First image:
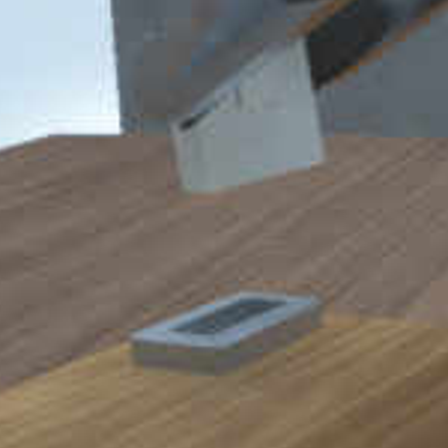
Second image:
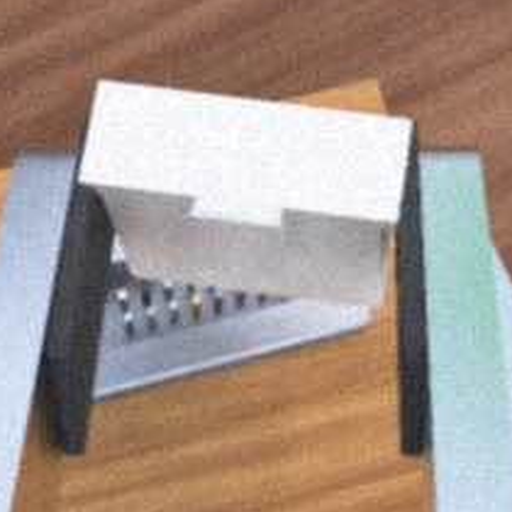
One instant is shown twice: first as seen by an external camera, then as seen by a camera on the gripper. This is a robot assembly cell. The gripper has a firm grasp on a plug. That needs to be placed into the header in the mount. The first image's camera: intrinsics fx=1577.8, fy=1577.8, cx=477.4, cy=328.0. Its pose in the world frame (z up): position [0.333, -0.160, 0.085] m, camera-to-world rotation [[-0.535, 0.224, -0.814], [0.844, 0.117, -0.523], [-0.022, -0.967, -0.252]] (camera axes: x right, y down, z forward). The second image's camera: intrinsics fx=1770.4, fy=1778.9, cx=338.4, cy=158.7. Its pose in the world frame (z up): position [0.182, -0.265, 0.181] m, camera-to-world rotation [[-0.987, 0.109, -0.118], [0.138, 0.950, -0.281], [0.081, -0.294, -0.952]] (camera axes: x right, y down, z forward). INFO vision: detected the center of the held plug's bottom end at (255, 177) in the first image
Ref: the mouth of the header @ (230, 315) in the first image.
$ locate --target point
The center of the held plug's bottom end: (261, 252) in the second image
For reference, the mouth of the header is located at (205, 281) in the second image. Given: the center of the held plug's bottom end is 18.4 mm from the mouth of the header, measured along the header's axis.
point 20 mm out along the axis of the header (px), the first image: (220, 168)
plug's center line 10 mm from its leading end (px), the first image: (242, 103)
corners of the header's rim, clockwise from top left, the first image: (165, 331), (246, 297), (290, 301), (211, 335)
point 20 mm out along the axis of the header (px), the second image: (207, 219)
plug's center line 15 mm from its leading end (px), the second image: (250, 181)
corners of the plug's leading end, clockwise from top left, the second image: (145, 196), (392, 228), (381, 310), (129, 277)
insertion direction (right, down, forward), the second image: [-0.08, 0.29, 0.95]
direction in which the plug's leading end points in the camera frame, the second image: [0.01, 0.37, 0.93]
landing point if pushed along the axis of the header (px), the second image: (253, 305)
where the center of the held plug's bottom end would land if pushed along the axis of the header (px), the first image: (263, 311)

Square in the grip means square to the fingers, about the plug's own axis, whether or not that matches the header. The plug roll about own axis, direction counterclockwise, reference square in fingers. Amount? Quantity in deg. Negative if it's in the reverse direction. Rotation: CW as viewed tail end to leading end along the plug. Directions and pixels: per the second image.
-8

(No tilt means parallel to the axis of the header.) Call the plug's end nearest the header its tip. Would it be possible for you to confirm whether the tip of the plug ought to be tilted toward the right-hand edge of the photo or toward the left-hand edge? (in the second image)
It ought to be tilted toward the left-hand edge.

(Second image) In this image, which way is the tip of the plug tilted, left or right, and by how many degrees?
Right, 5 degrees

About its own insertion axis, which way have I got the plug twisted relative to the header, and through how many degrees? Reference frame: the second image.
Clockwise, through 24 degrees.

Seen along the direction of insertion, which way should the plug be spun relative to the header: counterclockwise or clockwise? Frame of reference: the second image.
It should be spun counterclockwise.

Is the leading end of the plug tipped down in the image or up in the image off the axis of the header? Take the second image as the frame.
down

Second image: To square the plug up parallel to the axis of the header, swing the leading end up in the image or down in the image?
up

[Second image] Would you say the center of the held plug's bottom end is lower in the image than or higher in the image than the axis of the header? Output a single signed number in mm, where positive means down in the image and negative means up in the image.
2

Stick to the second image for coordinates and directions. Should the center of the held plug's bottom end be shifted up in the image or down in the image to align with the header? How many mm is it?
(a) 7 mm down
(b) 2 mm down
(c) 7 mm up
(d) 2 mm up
d

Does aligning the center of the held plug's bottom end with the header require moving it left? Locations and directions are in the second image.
yes

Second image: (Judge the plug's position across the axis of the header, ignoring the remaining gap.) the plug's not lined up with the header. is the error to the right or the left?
to the right

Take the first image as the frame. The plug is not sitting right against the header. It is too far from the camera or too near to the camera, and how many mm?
Too far from the camera, by 1 mm.

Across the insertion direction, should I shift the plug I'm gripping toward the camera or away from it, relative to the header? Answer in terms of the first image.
I should shift it toward the camera.
